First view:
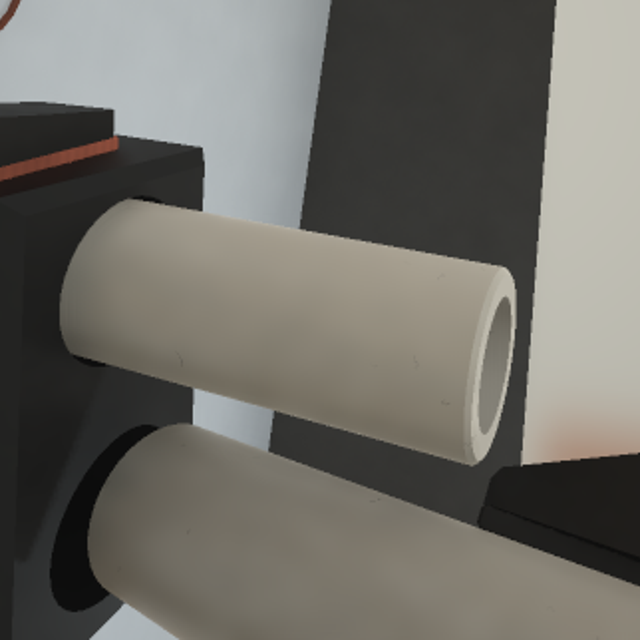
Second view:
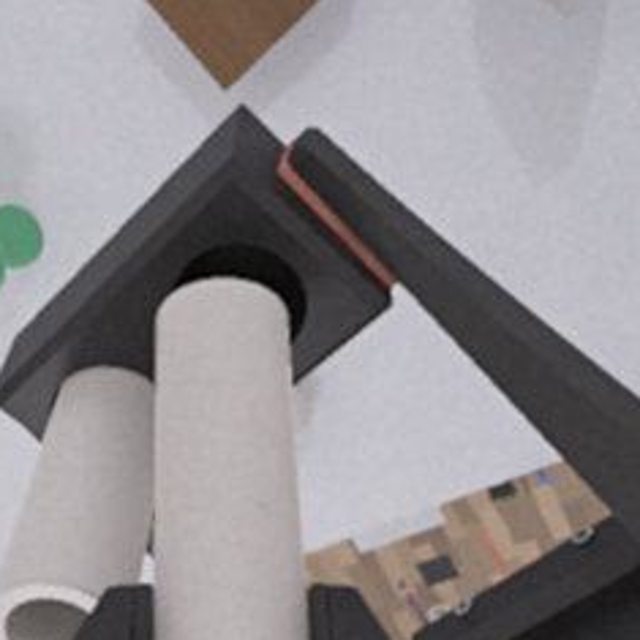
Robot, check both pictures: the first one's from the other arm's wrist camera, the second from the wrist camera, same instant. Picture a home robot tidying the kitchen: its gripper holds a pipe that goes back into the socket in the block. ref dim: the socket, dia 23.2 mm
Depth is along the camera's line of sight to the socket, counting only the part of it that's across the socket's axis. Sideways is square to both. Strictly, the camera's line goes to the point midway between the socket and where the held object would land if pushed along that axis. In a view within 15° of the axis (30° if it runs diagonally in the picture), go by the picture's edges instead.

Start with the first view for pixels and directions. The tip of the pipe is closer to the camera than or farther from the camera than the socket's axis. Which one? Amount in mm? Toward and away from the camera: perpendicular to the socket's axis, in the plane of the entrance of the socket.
0.5 mm farther
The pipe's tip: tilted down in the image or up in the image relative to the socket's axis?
up
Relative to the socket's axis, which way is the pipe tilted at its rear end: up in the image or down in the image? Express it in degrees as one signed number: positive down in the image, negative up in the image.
4.0
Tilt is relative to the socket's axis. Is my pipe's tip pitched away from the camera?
Yes.
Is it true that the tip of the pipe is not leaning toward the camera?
Yes
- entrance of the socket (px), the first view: [117, 513]
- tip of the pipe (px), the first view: [162, 506]
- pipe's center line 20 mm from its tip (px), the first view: [251, 551]
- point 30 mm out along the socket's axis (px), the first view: [302, 580]
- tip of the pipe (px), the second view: [222, 322]
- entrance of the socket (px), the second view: [239, 305]
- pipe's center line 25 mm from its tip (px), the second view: [225, 451]
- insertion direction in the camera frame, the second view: [0.07, -0.63, 0.77]
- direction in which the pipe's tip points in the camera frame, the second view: [-0.03, -0.86, 0.51]
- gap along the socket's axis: 6.1 mm
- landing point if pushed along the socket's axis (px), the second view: [225, 303]
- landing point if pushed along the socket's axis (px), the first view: [127, 494]
